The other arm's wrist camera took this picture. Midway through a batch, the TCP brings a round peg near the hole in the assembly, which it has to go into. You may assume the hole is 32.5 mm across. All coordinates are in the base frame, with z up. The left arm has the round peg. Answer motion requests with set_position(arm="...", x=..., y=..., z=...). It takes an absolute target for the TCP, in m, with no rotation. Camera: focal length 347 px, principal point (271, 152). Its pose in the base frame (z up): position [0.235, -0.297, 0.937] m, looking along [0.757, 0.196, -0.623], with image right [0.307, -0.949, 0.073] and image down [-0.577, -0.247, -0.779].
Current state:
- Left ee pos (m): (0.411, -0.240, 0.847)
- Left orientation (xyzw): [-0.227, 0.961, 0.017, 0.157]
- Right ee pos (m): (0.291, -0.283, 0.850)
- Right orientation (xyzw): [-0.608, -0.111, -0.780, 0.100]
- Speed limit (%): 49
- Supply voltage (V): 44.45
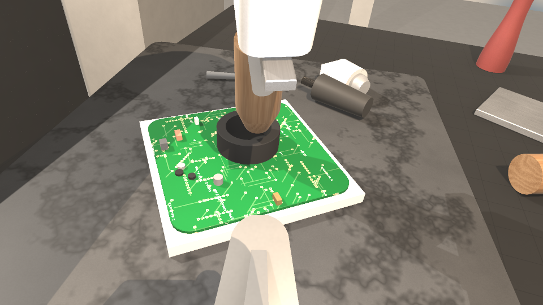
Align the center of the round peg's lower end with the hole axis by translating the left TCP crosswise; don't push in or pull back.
set_position(arm="left", x=0.415, y=-0.232, z=0.847)

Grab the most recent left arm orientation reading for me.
[-0.227, 0.961, 0.017, 0.157]

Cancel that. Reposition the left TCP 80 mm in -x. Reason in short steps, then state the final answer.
Now at (0.411, -0.240, 0.847)
Move by (-0.080, 0.000, 0.000)
x: 0.411 - 0.080 = 0.331
y: -0.240 + 0.000 = -0.240
z: 0.847 + 0.000 = 0.847
Answer: set_position(arm="left", x=0.331, y=-0.240, z=0.847)
